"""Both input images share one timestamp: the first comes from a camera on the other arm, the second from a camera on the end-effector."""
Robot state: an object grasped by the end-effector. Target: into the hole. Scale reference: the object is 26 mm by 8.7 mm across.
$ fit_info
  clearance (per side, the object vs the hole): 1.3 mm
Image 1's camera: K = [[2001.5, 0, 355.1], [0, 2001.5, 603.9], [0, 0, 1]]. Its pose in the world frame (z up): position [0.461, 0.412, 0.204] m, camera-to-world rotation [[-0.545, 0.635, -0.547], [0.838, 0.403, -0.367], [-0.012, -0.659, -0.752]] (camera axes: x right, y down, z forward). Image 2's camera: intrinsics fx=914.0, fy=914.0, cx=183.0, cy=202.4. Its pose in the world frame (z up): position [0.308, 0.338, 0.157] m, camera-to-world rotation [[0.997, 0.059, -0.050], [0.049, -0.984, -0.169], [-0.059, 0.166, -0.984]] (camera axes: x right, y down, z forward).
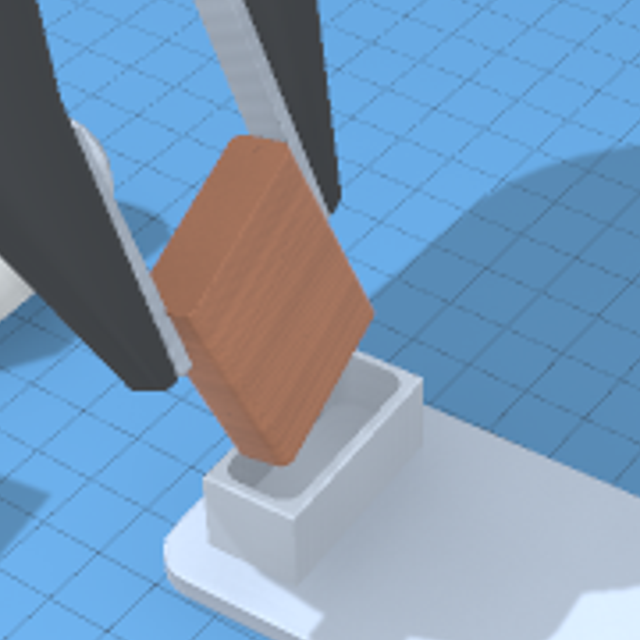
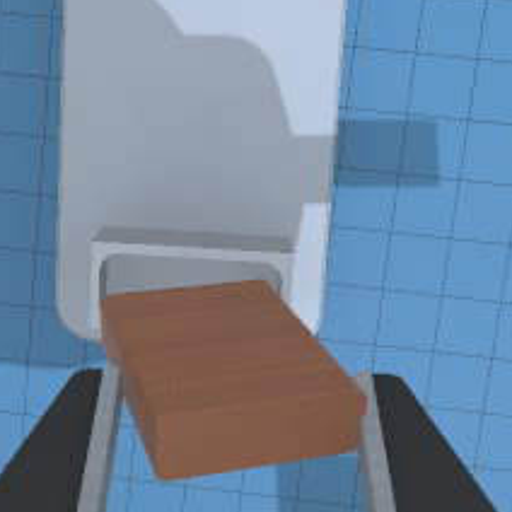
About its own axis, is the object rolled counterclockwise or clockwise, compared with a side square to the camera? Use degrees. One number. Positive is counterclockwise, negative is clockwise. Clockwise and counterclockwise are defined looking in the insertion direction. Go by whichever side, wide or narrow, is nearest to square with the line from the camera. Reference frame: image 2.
-29

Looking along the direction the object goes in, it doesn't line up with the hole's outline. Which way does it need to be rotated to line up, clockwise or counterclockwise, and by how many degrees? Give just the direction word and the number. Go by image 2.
clockwise 3

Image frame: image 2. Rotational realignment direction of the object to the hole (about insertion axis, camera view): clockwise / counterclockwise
clockwise

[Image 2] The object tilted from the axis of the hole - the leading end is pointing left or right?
left

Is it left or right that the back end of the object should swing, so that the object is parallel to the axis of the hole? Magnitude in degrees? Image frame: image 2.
left, 20°

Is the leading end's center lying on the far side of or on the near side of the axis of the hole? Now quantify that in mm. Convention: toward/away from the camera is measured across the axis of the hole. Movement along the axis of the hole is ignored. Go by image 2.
far side, 1.0 mm

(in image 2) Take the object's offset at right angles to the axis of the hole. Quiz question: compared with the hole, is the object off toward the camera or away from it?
Away from it

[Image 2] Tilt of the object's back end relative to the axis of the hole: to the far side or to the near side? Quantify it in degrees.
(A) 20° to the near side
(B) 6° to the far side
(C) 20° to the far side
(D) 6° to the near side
B
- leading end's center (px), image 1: x=307, y=380
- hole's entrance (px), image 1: x=315, y=425
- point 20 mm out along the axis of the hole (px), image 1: x=311, y=309
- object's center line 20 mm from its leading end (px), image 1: x=252, y=289
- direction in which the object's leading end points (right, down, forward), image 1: [0.31, 0.47, 0.83]
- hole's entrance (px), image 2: x=189, y=293
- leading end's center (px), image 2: x=186, y=312
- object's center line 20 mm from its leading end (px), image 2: x=228, y=379
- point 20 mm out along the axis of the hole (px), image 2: x=181, y=331
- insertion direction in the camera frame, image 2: [0.06, -0.17, 0.98]
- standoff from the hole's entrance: 7.5 mm
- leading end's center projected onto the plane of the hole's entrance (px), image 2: x=189, y=299
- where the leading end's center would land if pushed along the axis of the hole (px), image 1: x=308, y=422

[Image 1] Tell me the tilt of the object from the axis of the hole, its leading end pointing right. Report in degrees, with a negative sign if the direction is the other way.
18

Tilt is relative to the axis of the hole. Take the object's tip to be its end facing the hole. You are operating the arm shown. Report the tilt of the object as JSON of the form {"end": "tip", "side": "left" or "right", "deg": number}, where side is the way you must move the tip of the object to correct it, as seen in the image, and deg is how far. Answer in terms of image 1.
{"end": "tip", "side": "left", "deg": 18}
